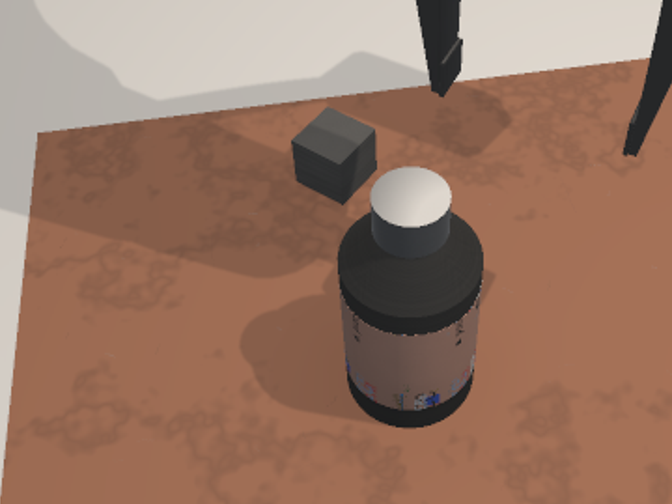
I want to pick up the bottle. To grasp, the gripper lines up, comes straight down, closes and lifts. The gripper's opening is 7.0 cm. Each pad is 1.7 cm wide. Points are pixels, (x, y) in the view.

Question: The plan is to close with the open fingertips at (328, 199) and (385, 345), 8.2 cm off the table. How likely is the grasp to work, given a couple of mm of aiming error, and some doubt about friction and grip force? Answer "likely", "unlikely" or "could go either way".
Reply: unlikely
